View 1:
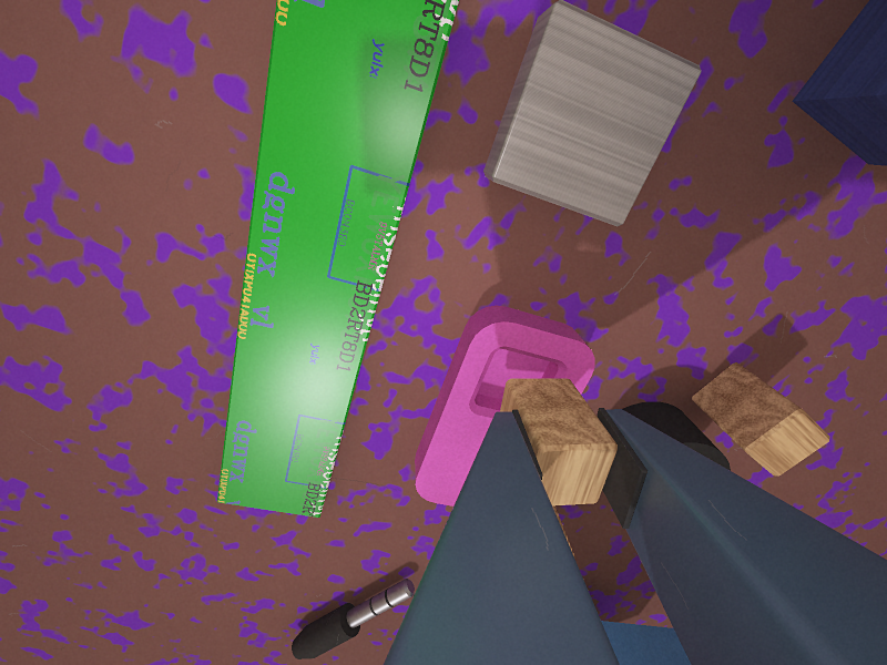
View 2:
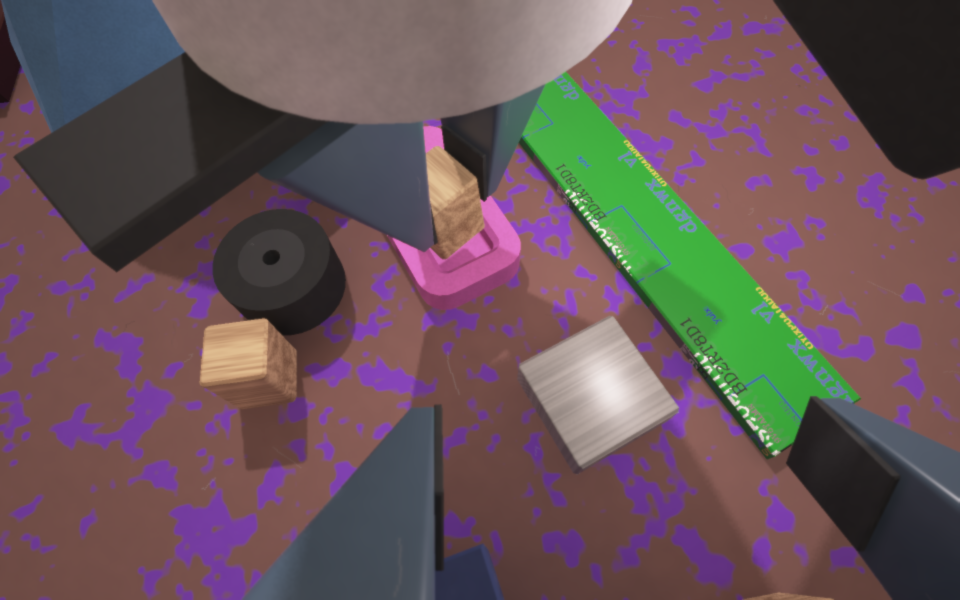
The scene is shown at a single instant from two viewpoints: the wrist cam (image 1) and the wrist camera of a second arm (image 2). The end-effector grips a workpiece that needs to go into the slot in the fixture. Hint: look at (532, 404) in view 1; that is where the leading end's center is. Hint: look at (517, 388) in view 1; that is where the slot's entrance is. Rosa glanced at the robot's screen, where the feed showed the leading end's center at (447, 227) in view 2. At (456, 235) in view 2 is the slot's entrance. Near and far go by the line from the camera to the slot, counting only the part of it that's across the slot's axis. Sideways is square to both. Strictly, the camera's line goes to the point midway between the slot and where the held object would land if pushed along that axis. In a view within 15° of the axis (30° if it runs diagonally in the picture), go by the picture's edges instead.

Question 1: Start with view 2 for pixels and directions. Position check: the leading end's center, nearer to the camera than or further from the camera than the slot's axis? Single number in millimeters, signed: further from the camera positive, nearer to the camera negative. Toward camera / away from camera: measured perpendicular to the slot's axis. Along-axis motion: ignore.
-1

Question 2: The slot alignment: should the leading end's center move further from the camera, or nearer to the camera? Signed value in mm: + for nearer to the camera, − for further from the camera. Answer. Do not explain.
-1

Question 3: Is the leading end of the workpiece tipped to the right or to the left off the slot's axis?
right

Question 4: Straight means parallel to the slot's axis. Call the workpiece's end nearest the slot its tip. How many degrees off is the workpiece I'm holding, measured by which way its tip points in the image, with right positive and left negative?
4.2°

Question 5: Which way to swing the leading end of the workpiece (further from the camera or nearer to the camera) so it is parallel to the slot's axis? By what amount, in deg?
nearer, 1.3°

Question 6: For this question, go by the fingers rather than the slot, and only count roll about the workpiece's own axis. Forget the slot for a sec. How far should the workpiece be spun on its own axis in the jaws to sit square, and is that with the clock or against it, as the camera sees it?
3.9 degrees against the clock

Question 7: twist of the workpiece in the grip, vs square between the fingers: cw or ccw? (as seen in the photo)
cw

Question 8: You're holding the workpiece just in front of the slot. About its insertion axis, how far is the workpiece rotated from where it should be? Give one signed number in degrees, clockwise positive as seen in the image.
-13.0°

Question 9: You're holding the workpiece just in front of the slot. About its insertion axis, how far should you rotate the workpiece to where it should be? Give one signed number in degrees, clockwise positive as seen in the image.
+13.0°
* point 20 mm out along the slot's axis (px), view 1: (538, 437)
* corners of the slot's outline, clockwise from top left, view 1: (498, 350), (563, 367), (534, 422), (473, 408)
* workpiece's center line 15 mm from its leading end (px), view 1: (553, 445)
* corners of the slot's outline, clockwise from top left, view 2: (416, 226), (467, 202), (496, 244), (443, 270)
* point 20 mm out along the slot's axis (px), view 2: (451, 197)
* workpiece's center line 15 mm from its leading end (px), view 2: (439, 199)
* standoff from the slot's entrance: 6 mm
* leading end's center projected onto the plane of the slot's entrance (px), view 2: (449, 238)
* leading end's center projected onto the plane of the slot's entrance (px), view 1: (525, 390)
